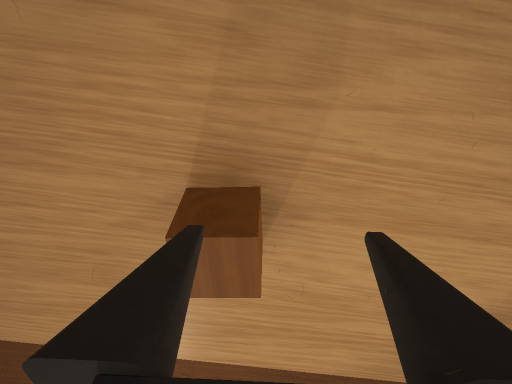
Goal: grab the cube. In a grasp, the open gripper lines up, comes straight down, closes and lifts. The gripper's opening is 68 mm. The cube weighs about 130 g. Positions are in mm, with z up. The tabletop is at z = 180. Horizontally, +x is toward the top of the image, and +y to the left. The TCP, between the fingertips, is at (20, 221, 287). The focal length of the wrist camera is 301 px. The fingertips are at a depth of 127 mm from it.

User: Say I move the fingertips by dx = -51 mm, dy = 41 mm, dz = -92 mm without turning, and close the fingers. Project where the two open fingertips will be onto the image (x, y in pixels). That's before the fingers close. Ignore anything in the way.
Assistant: (178, 201) and (266, 204)

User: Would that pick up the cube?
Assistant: Yes

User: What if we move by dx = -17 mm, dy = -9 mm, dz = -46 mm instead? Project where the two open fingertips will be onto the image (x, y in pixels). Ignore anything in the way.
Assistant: (235, 201) and (353, 205)

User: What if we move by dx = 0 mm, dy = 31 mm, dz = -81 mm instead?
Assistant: (179, 147) and (284, 150)

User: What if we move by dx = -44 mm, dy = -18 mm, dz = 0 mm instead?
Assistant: (247, 297) and (384, 302)

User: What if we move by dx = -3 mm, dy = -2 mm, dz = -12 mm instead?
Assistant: (213, 218) and (361, 224)
